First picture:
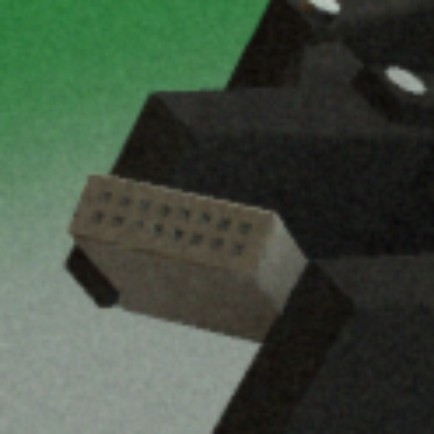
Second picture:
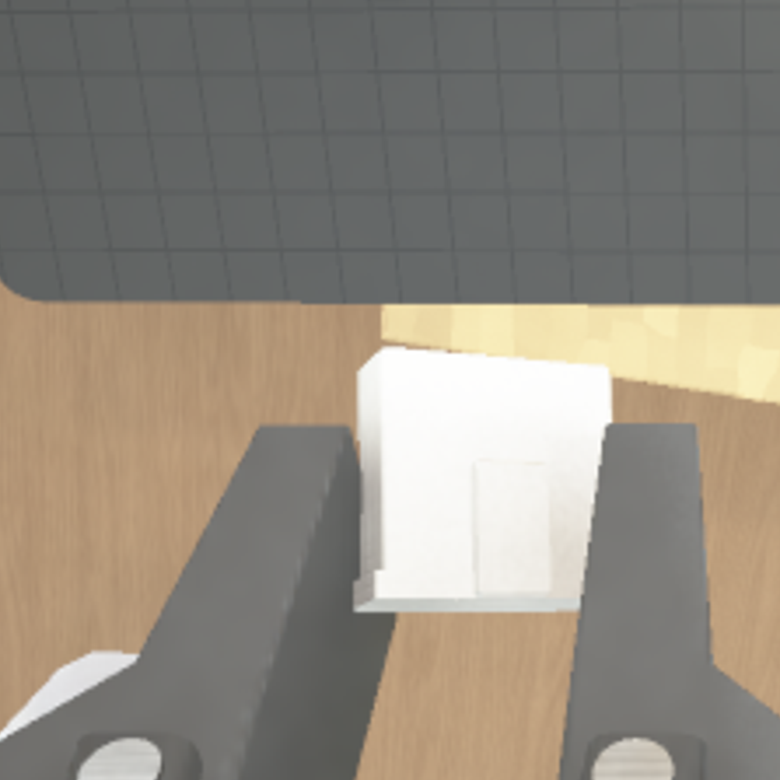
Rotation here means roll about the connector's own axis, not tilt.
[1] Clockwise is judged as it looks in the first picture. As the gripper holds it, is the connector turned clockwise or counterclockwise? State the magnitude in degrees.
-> Counterclockwise, 32 degrees
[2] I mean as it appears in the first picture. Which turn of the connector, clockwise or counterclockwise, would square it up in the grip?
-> Clockwise
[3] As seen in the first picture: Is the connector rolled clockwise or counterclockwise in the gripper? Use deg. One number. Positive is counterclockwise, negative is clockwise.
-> 32
